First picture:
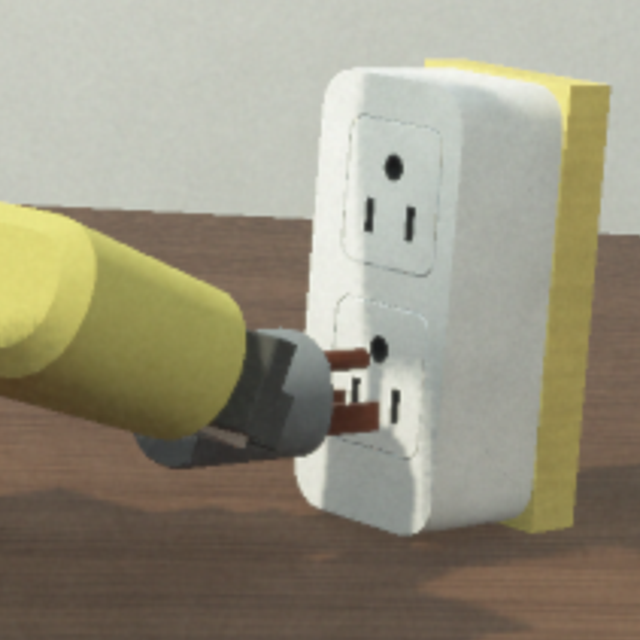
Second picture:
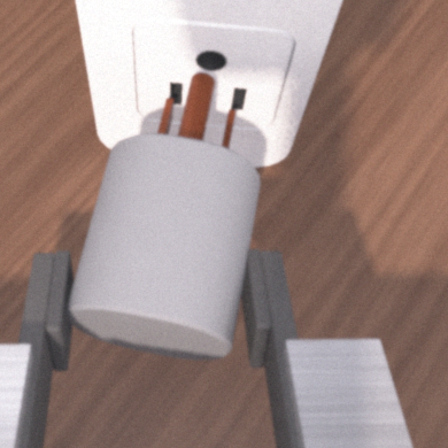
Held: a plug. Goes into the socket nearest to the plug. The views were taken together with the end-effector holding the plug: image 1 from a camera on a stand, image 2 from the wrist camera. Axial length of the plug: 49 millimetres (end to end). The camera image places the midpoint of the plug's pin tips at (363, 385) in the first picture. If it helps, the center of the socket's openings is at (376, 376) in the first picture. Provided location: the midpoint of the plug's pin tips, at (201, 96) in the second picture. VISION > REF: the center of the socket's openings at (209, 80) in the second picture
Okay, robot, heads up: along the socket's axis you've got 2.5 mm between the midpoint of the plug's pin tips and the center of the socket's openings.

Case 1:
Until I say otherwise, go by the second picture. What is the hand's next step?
Swing the plug's tail end 7 degrees to the right, pivoting on its tip. Shift the plug 1.1 mm to the right and 1.9 mm nearer to the camera. Then push it straight in.
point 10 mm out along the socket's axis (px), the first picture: (341, 380)
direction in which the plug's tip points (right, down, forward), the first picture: [0.73, -0.02, 0.68]
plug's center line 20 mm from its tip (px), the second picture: (182, 185)
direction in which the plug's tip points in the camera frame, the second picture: [0.19, -0.91, 0.38]
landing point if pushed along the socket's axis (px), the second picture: (202, 86)
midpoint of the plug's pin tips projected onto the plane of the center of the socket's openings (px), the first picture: (372, 384)
